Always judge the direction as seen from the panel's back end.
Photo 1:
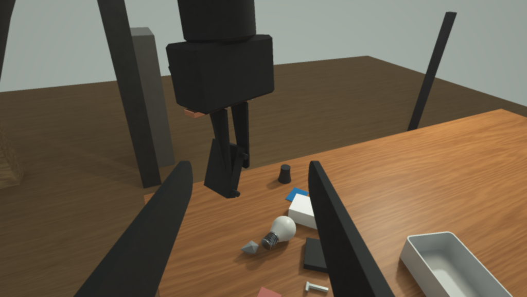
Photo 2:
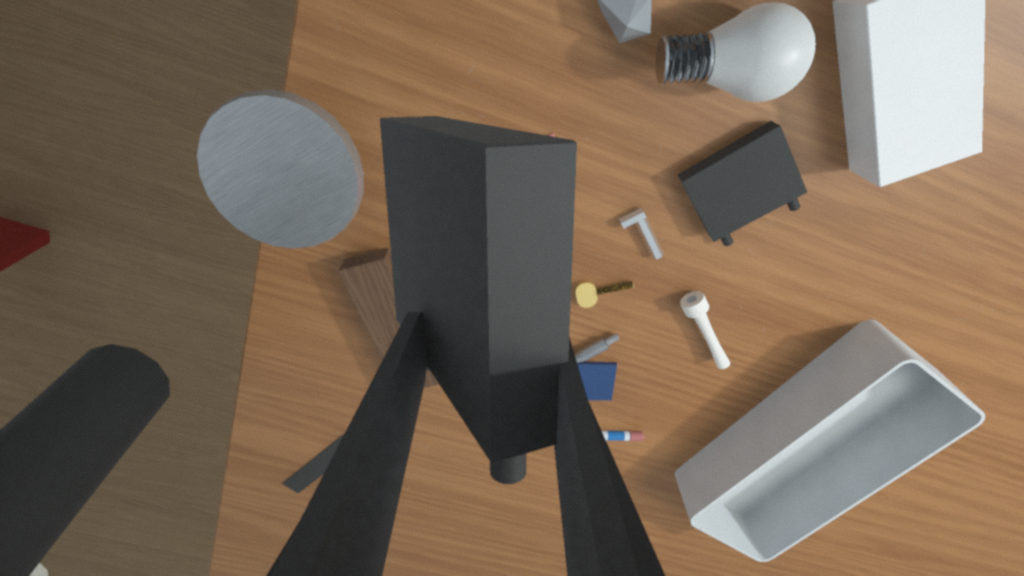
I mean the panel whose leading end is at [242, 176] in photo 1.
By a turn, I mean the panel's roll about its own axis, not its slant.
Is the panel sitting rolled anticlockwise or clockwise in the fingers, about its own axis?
anticlockwise
